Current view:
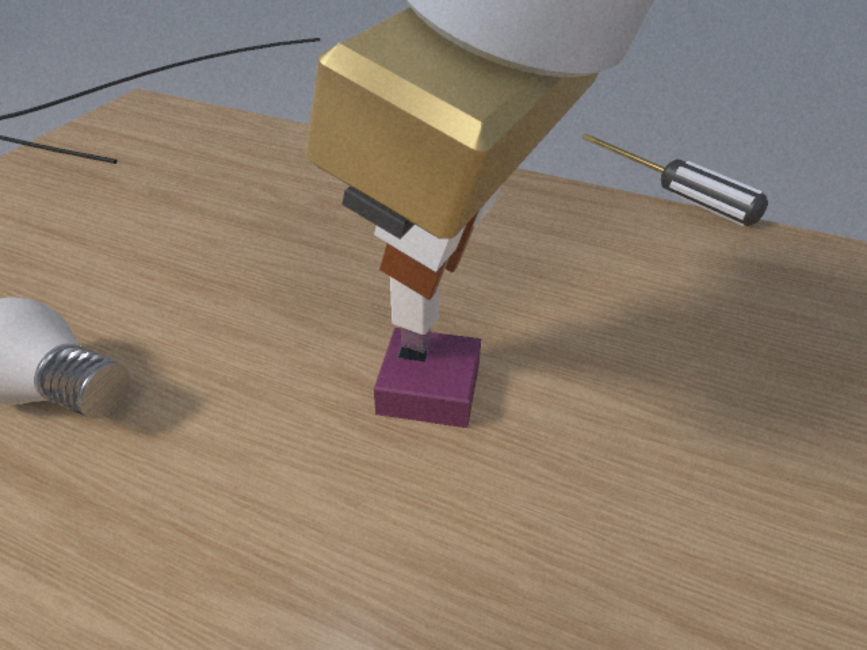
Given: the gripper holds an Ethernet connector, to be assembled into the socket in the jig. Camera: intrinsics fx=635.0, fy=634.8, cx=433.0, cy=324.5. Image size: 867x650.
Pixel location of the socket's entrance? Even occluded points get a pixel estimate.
(412, 353)

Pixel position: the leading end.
(415, 345)

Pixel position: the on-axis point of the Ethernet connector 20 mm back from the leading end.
(415, 311)

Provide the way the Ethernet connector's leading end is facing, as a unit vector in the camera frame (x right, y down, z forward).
[-0.01, 0.74, 0.67]

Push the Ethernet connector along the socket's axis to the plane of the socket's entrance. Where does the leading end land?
(416, 352)

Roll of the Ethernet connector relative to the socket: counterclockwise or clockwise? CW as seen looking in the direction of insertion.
Clockwise

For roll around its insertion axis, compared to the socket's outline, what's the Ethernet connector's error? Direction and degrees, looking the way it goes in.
Clockwise 17.8°

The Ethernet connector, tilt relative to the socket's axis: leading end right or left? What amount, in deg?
0.0°

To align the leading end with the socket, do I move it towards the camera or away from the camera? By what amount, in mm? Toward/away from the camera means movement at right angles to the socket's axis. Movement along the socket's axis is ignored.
0.8 mm towards

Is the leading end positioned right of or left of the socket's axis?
Right

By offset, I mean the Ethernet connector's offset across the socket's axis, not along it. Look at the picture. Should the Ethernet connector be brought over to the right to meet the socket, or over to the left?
left
